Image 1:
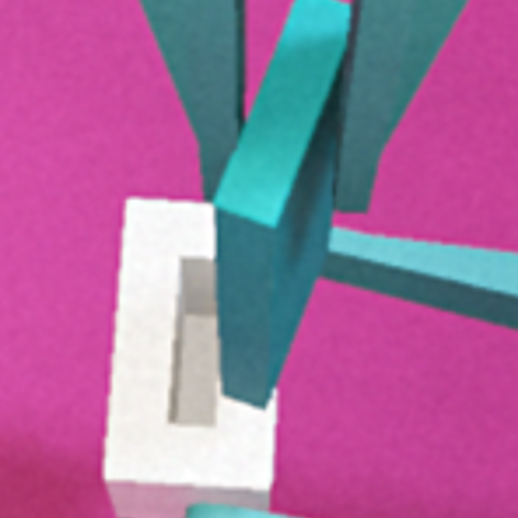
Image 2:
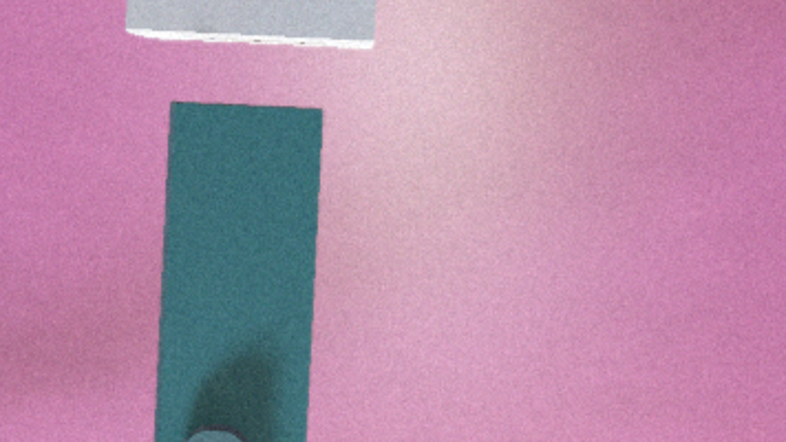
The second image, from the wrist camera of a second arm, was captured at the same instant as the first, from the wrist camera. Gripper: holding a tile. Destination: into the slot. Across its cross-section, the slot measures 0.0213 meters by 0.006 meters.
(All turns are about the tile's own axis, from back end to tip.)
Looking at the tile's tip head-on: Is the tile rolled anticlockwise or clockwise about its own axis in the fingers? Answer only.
Anticlockwise
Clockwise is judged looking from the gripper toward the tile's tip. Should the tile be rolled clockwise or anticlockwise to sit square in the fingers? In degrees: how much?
Anticlockwise, 17°
